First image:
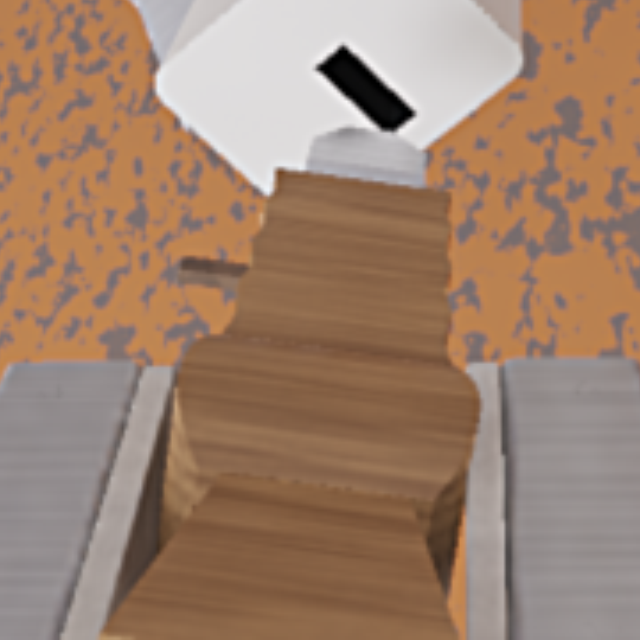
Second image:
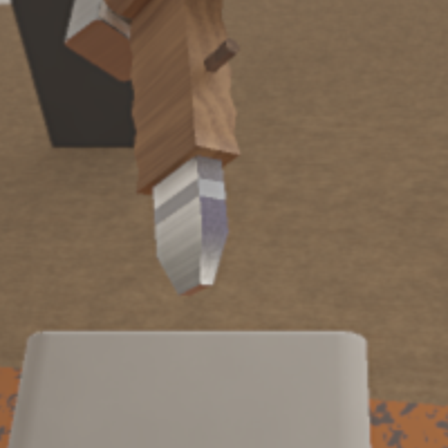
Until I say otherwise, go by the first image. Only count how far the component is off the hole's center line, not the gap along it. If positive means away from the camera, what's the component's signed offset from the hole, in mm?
-1.6 mm

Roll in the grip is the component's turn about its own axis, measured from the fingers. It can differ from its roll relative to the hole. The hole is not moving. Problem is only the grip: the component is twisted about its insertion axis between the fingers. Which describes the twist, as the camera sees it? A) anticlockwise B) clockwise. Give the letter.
B

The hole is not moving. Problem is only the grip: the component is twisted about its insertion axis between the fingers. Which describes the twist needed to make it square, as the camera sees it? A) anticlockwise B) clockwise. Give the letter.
A

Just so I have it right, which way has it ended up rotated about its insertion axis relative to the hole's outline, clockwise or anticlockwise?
Anticlockwise

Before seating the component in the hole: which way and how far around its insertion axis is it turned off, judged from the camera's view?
counterclockwise 39°

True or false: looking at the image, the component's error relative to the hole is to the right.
True

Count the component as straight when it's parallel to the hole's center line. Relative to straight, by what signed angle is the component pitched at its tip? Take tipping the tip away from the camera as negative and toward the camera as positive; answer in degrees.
-9°
